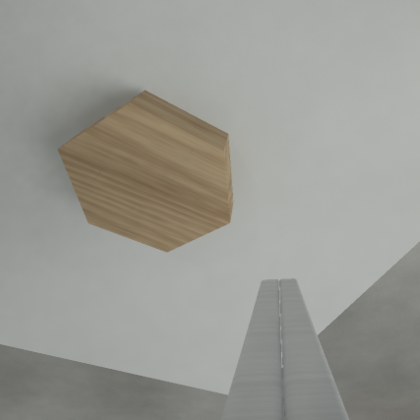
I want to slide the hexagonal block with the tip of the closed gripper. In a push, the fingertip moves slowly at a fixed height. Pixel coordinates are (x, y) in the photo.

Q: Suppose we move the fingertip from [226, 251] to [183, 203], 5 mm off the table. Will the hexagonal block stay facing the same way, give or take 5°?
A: Yes
